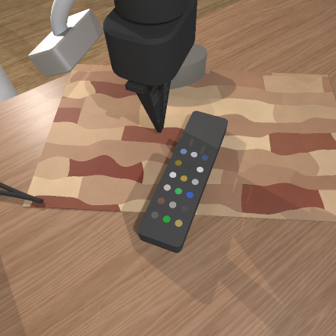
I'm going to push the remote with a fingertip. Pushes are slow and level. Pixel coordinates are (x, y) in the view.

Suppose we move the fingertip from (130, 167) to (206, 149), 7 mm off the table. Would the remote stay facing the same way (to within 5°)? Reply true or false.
false
